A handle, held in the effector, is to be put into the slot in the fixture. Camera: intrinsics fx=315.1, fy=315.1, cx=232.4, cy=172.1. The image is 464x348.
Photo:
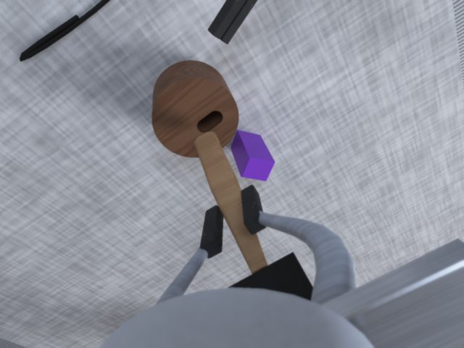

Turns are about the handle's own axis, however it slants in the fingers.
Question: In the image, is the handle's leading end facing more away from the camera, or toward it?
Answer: Away
